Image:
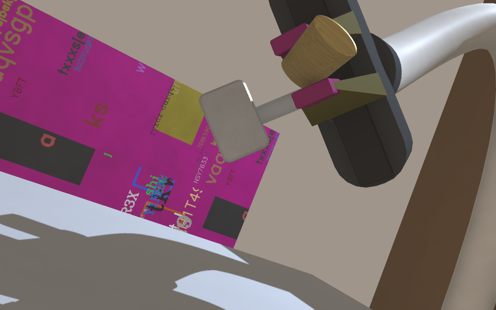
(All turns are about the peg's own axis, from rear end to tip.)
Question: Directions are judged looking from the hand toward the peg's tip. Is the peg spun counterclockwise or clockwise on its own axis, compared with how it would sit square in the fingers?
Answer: clockwise

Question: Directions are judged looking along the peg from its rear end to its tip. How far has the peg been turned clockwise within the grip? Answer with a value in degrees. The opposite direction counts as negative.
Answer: +26

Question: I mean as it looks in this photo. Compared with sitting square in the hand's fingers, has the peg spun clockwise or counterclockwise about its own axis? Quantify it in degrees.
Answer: 26° counterclockwise
